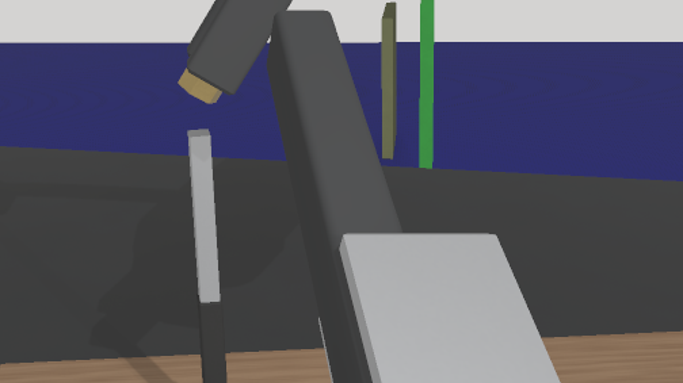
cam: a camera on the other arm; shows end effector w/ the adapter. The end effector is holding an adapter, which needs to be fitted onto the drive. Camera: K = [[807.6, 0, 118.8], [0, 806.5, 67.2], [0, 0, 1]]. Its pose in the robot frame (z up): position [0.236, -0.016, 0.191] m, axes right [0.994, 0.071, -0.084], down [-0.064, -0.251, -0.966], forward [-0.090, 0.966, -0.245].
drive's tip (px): (198, 132)
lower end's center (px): (196, 93)
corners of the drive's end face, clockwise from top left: (187, 130), (208, 128), (210, 135), (189, 137)
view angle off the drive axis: 71°
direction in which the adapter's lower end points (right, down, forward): [-0.49, 0.85, 0.21]
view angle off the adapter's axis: 79°
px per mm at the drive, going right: 3.3
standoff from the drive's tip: 13 mm
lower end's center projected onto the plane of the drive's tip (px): (198, 133)
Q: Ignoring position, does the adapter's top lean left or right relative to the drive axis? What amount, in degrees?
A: 34° right
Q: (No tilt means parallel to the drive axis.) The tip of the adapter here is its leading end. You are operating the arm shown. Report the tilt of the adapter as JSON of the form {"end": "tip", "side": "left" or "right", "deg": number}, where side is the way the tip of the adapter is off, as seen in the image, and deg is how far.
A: {"end": "tip", "side": "left", "deg": 34}
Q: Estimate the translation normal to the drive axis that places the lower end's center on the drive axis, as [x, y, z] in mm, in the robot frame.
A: [0.0, 0.0, 0.0]
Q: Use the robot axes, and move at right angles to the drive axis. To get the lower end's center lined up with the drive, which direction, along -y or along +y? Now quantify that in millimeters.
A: 0 mm
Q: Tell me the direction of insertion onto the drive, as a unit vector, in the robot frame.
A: [0.00, 0.00, -1.00]
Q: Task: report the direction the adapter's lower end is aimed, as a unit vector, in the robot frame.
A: [-0.56, -0.04, -0.83]
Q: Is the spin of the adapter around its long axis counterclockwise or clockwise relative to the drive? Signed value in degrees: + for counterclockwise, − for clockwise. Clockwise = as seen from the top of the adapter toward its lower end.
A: -28
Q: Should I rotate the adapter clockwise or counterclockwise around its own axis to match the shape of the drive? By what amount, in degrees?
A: 28° counterclockwise
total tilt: 34°
